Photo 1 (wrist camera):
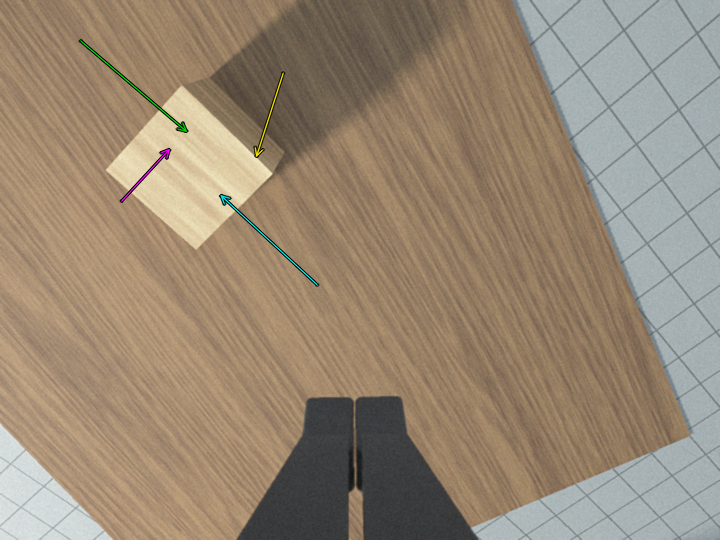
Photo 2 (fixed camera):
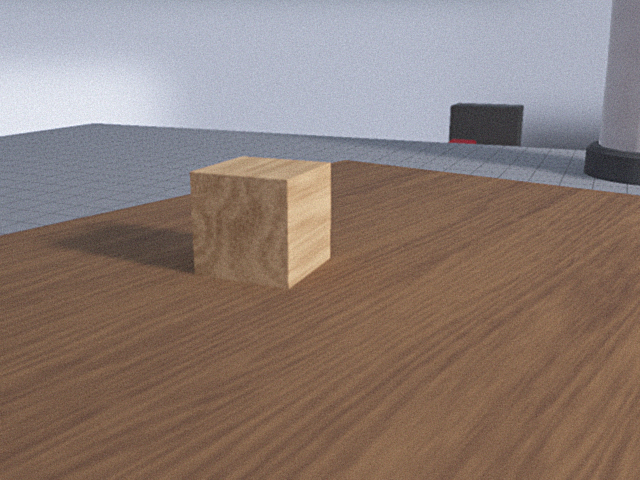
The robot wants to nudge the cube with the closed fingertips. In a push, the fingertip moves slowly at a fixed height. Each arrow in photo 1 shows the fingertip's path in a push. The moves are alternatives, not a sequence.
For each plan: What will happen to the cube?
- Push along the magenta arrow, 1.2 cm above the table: It slides, and turns clockwise by about 30° (seen from above).
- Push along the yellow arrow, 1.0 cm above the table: It slides, and turns clockwise by about 25° (seen from above).
